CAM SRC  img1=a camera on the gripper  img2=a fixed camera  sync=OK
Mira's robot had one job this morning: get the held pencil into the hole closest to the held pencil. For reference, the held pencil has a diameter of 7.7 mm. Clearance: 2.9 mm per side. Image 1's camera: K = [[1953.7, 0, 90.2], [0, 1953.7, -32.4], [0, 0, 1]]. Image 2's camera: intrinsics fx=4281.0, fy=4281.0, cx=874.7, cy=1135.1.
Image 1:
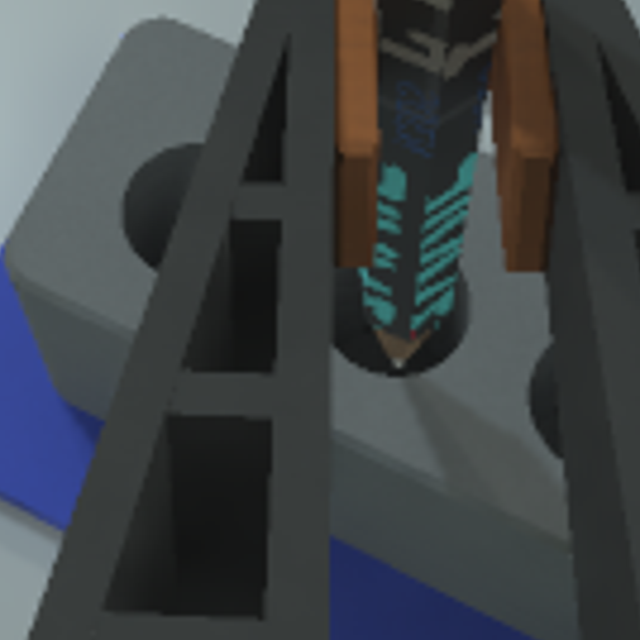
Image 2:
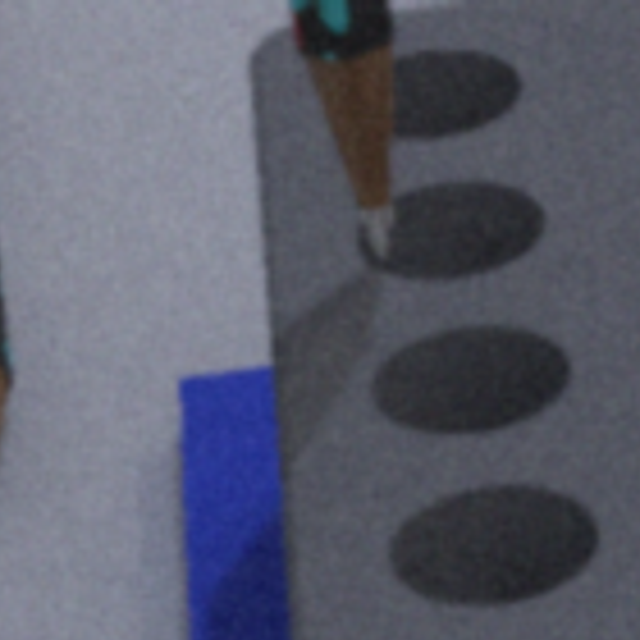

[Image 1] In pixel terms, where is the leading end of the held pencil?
(397, 362)

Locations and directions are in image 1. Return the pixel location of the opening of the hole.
(394, 302)

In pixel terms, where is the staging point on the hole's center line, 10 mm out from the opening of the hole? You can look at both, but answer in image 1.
(397, 263)

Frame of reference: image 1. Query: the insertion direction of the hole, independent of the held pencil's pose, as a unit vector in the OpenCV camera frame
[0.10, 0.48, 0.87]

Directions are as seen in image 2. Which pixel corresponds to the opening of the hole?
(450, 229)

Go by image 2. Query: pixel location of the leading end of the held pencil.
(383, 255)

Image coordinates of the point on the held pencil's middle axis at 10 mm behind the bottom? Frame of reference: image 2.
(361, 129)

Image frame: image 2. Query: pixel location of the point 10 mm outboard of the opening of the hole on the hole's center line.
(430, 103)

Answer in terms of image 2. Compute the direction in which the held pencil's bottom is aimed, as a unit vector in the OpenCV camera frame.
[0.07, 0.74, 0.67]

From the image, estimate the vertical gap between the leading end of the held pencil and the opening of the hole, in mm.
0

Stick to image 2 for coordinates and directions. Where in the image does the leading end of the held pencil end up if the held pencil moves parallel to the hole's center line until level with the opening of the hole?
(383, 257)

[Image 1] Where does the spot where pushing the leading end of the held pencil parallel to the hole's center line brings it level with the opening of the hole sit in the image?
(397, 363)

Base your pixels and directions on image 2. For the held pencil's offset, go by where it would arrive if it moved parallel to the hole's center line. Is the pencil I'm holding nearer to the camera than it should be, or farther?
It's nearer than it should be.

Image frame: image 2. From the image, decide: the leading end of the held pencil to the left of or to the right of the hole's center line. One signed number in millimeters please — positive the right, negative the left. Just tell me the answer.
-5

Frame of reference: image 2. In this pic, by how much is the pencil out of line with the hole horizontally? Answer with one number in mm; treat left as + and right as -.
+5 mm

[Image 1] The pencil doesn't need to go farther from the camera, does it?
Yes, it does.

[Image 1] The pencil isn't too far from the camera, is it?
No, it isn't.

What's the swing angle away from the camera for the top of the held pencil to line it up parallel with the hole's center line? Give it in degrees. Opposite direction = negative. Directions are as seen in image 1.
0
